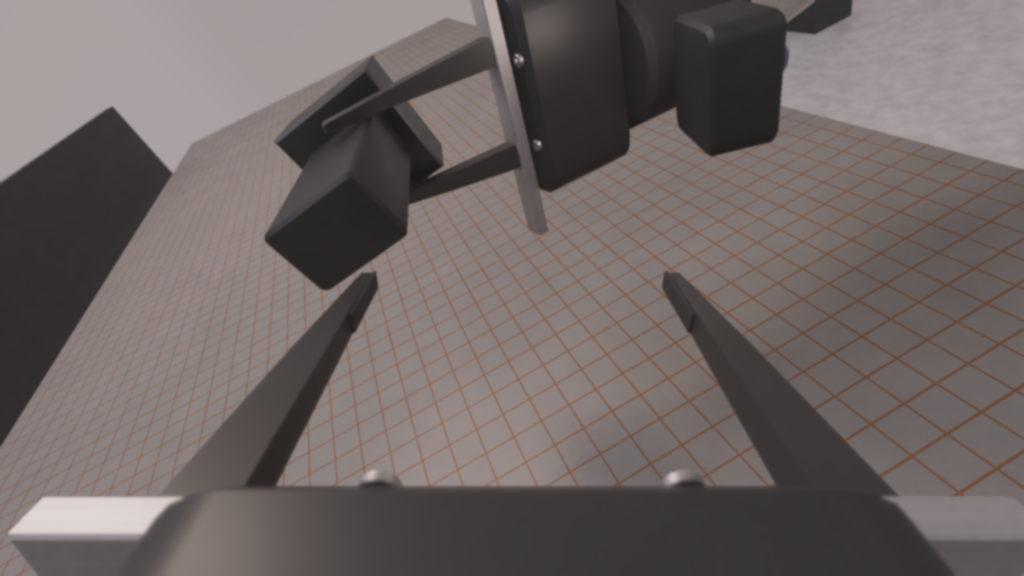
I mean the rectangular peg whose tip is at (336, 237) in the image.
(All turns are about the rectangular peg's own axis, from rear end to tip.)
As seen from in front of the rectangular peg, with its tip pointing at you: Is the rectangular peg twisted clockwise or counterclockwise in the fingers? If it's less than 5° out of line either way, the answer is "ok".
Counterclockwise
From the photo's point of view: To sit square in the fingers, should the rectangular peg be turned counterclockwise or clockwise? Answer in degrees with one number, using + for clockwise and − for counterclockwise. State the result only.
+20
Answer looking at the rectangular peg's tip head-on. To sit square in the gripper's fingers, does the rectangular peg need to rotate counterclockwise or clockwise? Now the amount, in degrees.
20° clockwise
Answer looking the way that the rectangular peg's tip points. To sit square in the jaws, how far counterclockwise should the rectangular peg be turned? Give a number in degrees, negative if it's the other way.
+20
